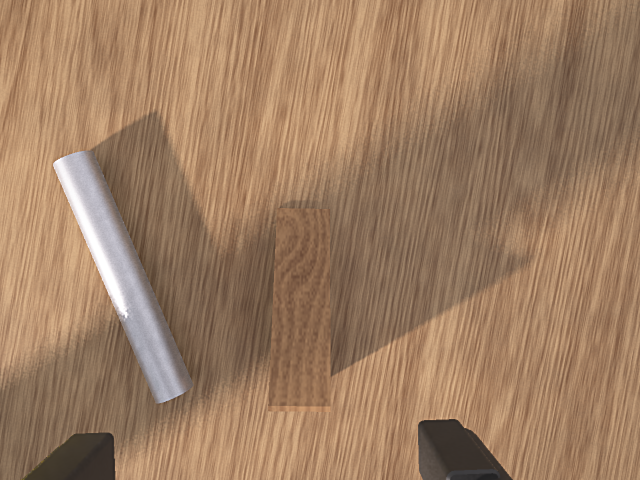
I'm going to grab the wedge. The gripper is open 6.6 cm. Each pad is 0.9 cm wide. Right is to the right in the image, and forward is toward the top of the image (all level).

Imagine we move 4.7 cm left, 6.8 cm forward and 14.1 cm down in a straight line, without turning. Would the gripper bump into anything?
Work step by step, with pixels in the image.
Path of the gripper's tip: (267, 453) to (183, 185)
Height above the table: 13.7 cm to -0.4 cm
After 13.9 cm, a finger hits the solid steel rod at (94, 222).
Answer: Yes.
